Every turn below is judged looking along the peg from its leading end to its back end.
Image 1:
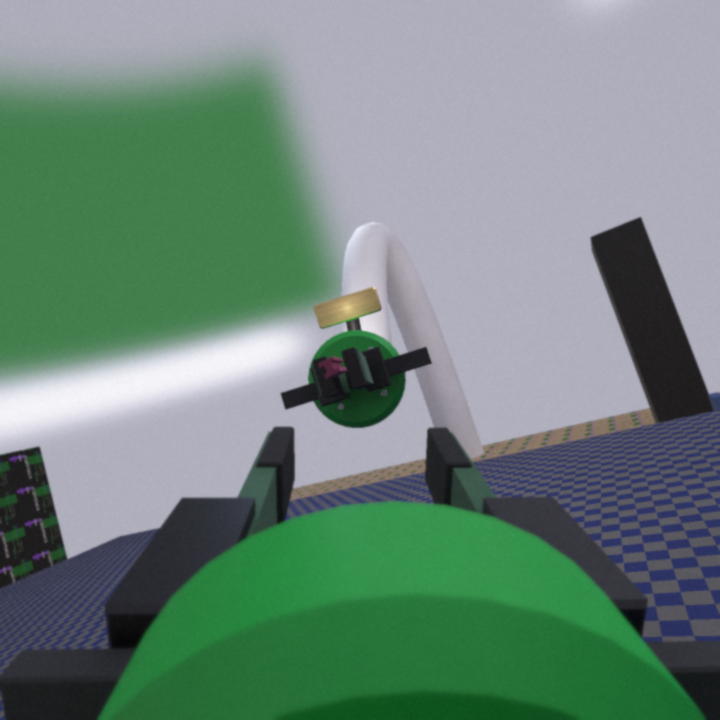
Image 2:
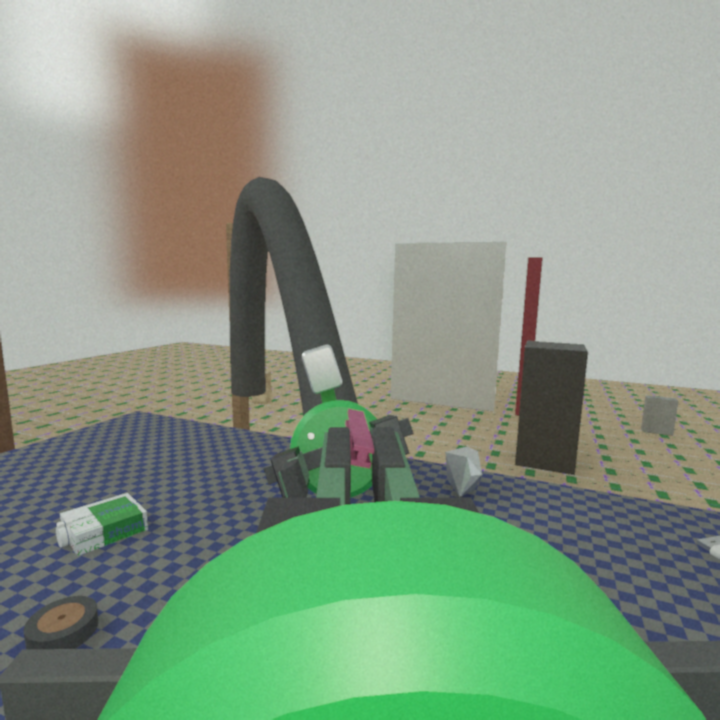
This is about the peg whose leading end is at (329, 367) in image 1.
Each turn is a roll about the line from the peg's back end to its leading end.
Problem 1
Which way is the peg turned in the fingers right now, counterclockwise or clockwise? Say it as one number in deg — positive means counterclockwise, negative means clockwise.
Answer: 11
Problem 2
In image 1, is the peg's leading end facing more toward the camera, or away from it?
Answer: Toward
